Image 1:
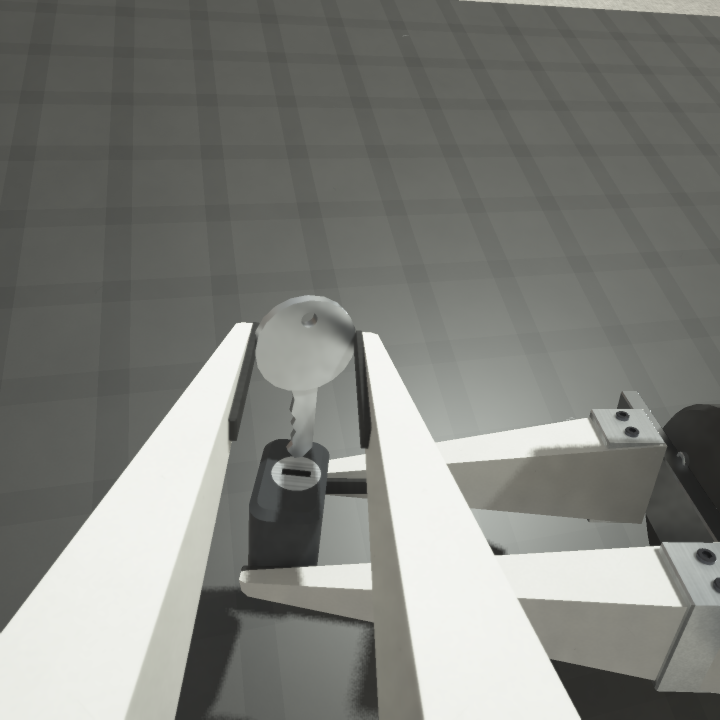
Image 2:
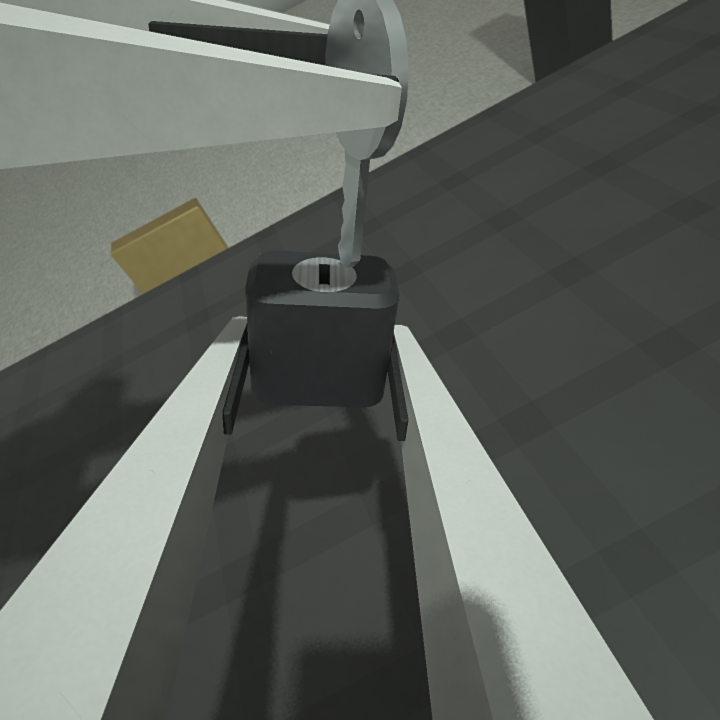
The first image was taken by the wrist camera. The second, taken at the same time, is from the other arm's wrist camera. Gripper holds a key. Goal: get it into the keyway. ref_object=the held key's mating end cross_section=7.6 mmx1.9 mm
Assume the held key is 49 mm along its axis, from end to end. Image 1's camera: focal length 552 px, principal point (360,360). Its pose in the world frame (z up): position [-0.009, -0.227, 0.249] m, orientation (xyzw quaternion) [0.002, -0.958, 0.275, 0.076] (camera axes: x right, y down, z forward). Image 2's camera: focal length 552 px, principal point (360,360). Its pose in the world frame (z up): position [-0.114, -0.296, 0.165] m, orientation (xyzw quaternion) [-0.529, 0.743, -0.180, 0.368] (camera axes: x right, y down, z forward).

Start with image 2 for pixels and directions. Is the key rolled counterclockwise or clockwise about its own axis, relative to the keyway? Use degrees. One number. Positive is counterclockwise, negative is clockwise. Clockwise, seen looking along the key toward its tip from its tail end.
+23
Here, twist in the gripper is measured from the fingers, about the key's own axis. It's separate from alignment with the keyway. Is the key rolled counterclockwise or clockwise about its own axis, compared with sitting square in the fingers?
Counterclockwise
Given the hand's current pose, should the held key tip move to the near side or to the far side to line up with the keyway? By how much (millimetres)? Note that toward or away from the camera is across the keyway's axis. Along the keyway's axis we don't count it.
Near side, 1 mm
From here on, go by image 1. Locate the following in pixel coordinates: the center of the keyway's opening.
(296,472)
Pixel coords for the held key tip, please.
(297,455)
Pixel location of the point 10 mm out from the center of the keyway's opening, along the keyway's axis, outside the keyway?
(298,445)
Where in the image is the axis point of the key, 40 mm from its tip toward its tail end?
(306,330)
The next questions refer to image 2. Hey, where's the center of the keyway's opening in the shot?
(324,274)
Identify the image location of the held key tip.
(347,264)
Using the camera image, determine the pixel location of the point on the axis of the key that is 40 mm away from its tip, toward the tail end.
(364,50)
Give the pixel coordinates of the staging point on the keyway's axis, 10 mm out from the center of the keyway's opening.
(326,231)
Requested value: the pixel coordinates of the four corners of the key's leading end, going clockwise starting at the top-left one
(340,262), (348,261), (353,266), (345,268)
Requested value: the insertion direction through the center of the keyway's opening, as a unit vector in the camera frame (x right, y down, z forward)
[-0.09, 0.76, 0.65]
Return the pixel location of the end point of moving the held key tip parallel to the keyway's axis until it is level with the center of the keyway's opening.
(346,274)
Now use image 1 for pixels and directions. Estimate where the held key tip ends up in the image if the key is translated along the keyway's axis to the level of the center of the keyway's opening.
(297,461)
